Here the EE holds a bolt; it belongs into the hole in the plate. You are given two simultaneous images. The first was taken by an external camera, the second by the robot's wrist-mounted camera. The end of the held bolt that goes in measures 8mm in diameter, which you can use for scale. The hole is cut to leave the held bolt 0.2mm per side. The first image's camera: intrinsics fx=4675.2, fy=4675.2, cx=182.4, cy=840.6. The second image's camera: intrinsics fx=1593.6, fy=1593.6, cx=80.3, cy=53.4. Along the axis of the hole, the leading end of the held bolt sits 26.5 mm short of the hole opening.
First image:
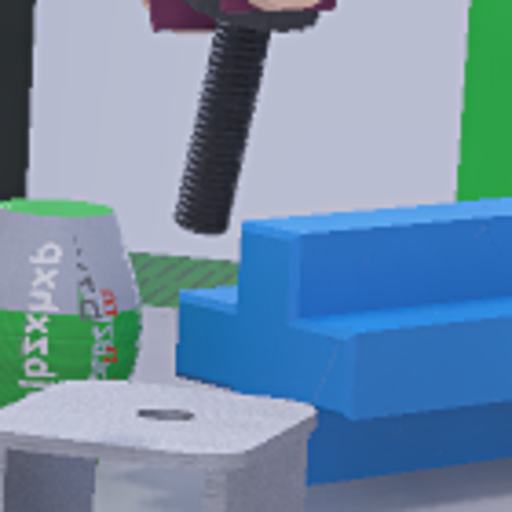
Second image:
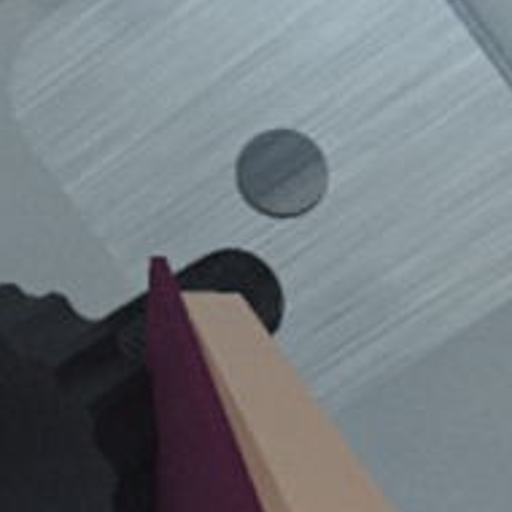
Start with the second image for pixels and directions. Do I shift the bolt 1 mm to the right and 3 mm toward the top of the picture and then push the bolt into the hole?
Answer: No. Swing the bolt's rear end 15 degrees to the right, pivoting on its leading end. Then make that move, and push it straight in.
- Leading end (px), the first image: [200, 224]
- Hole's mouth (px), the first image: [165, 414]
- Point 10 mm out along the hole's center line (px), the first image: [169, 343]
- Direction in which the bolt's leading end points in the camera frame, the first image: [-0.20, 0.86, 0.48]
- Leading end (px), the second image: [236, 297]
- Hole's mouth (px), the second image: [281, 173]
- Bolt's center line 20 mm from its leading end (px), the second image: [119, 380]
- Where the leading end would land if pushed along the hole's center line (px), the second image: [269, 210]
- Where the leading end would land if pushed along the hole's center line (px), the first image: [190, 414]

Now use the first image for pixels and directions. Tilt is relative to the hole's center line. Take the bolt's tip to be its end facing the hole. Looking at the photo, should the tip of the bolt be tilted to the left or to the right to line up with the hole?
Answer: To the right.

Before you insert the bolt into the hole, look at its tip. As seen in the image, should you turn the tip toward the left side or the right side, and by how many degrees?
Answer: The right side, 9 degrees
